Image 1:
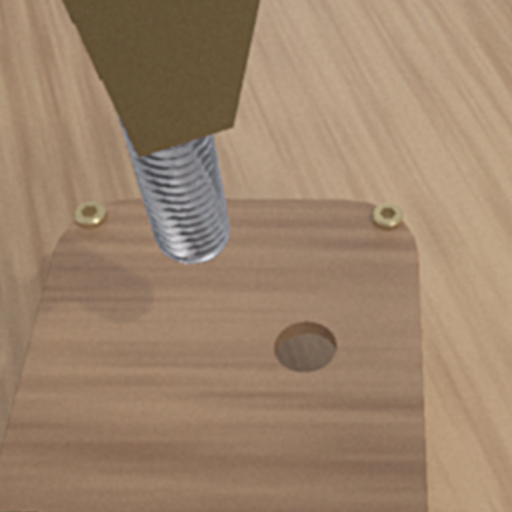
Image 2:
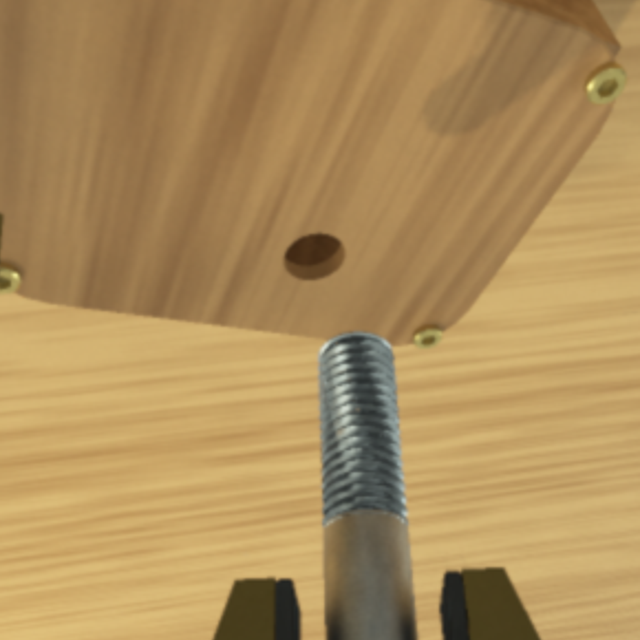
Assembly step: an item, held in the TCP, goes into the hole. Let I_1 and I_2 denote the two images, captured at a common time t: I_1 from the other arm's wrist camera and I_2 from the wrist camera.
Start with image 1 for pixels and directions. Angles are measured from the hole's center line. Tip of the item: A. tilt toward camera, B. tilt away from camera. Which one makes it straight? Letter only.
A

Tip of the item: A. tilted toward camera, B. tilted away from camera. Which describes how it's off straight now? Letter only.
B

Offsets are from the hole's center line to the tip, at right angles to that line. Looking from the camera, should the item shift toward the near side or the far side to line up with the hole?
Far side

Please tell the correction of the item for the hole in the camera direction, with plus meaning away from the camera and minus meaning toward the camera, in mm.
+2.1 mm

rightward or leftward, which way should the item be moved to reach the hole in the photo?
rightward

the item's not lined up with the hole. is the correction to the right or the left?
to the right

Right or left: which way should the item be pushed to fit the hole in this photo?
It should be pushed to the right.
